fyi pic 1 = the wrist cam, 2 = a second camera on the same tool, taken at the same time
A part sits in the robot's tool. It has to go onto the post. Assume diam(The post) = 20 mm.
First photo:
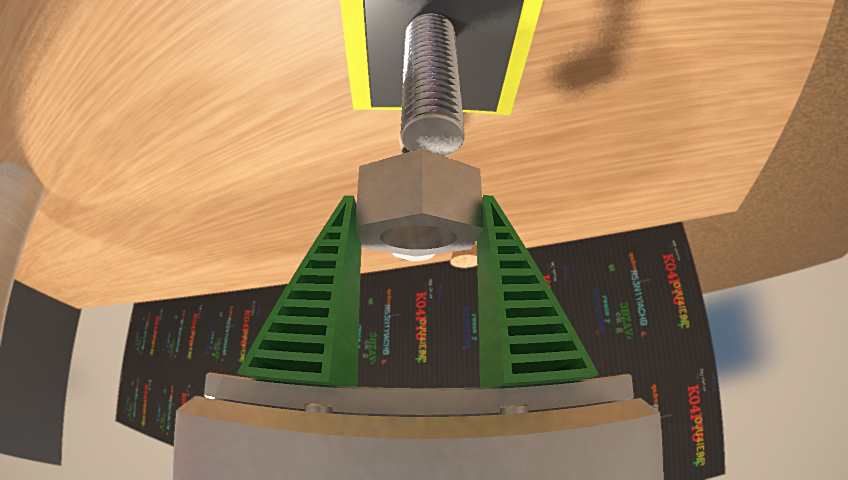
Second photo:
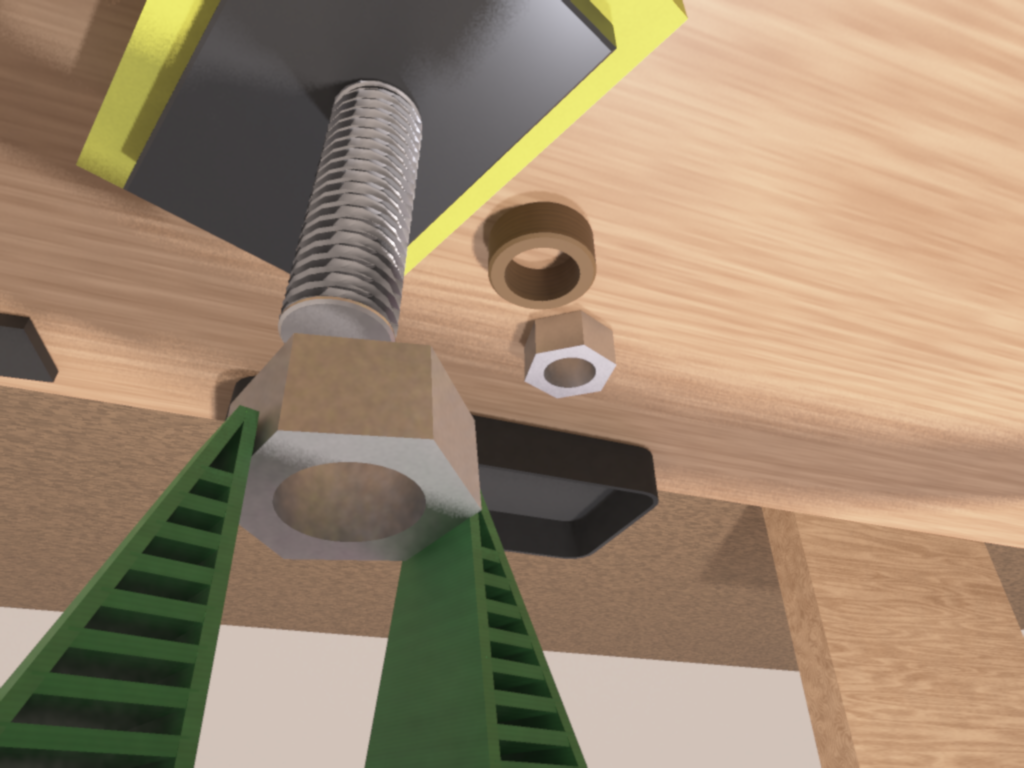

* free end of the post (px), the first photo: (432,138)
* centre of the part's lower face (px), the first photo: (418,181)
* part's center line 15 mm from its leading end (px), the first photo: (418,231)
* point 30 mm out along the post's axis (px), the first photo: (434,225)
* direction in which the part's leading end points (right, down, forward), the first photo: [-0.01, -0.95, 0.31]
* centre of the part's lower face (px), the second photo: (357,411)
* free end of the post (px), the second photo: (337,339)
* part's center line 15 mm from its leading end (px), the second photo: (351,493)
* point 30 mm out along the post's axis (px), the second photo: (305,506)
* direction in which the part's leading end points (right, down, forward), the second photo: [-0.10, -0.75, 0.66]
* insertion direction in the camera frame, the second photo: [0.00, -0.83, 0.56]
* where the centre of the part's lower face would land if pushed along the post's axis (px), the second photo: (368,341)
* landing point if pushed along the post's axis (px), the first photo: (418,145)
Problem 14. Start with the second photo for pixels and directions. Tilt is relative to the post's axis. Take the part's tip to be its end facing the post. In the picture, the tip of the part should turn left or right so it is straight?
right
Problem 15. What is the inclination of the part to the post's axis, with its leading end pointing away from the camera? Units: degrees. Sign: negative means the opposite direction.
8.6
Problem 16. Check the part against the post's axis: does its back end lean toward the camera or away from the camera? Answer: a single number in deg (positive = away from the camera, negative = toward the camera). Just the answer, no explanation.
-8.6
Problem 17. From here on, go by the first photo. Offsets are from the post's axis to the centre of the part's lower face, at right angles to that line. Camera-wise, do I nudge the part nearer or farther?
nearer
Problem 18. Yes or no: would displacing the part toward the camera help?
Yes
